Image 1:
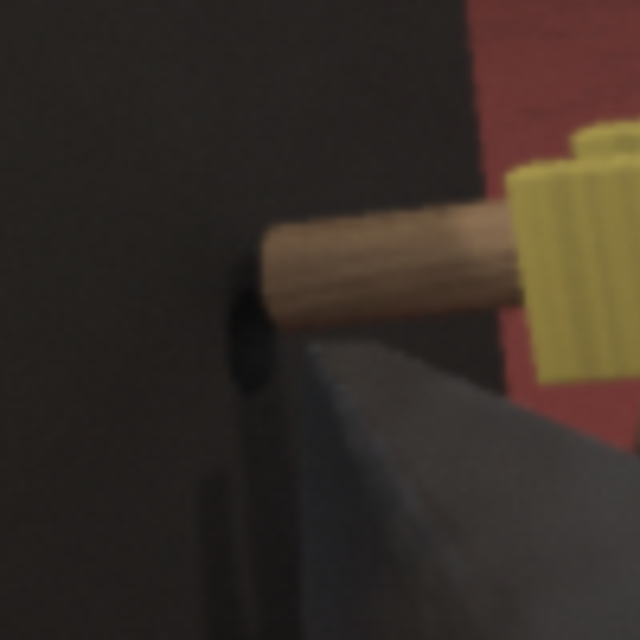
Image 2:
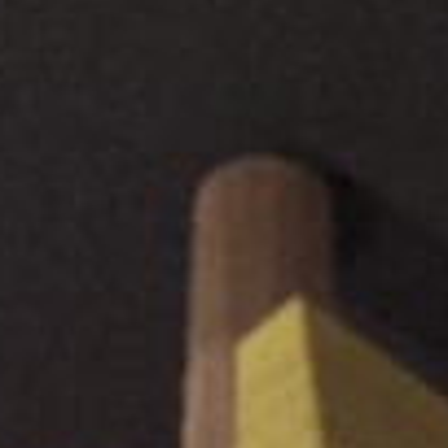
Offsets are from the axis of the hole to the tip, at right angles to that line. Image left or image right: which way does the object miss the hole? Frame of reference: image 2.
Image left
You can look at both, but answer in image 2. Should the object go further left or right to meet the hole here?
right
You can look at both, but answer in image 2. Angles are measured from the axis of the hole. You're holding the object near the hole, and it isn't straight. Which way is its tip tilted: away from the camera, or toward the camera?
away
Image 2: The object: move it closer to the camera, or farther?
Farther
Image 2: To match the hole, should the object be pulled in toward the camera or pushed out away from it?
Pushed out
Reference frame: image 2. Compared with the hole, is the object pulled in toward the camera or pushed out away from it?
Pulled in
